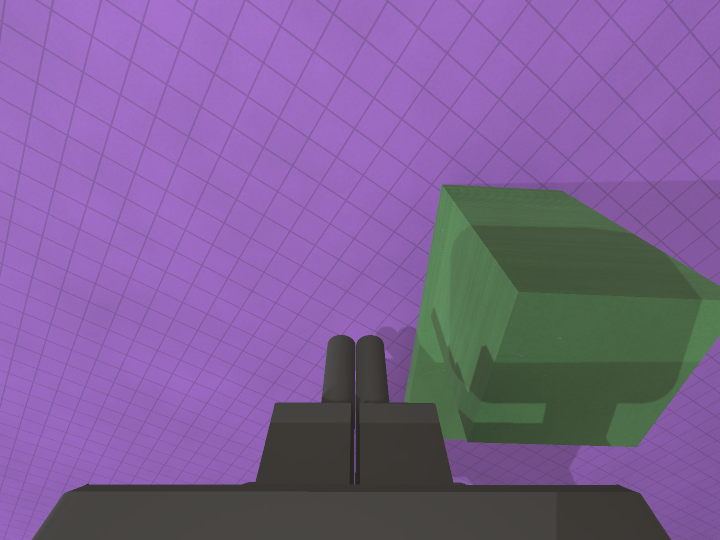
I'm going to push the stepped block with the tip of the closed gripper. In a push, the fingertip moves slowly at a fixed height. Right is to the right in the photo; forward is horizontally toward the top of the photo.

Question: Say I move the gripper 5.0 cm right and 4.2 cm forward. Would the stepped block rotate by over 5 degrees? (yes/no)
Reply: yes
